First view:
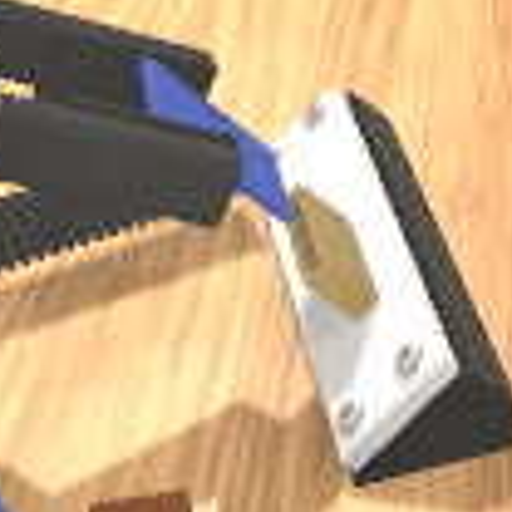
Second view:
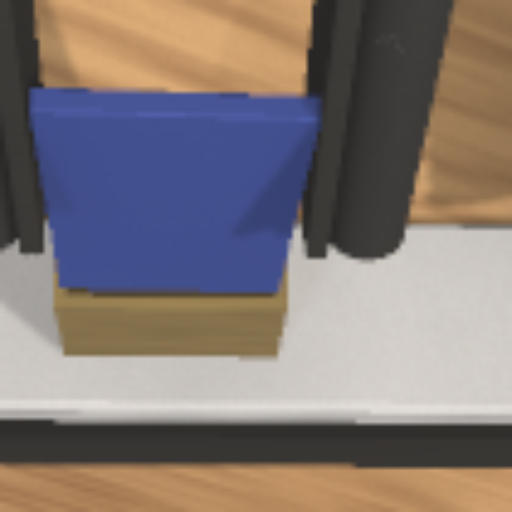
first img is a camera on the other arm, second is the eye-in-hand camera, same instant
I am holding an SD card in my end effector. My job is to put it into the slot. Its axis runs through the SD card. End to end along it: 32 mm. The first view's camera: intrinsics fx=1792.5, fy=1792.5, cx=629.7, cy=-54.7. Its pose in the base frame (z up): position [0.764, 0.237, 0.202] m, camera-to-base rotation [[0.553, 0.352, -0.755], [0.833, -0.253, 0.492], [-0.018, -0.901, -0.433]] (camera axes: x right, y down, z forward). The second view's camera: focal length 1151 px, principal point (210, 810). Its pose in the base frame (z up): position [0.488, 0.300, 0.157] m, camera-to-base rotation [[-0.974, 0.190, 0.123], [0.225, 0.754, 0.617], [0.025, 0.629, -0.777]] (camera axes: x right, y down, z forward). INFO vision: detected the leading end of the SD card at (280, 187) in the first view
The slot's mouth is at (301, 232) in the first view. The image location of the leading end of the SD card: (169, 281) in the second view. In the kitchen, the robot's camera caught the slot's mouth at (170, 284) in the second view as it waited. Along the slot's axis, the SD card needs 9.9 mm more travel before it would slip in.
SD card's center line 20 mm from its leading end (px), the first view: (199, 126)
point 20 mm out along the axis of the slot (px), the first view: (222, 175)
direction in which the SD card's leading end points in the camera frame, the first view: [0.62, 0.61, 0.50]
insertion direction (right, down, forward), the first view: [0.62, 0.59, 0.52]
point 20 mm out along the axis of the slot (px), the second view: (169, 191)
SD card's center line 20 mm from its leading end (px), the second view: (173, 182)
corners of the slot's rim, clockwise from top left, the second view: (65, 270), (275, 272), (275, 298), (65, 295)
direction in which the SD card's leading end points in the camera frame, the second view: [-0.05, 0.00, 1.00]
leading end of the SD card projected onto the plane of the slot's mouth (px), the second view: (170, 321)
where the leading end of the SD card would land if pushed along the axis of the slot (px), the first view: (318, 215)
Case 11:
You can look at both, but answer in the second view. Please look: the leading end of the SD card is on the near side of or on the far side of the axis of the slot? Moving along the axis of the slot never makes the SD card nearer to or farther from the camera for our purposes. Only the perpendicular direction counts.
near side
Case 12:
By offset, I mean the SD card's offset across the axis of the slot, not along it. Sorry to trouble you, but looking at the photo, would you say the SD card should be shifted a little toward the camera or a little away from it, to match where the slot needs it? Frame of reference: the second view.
away
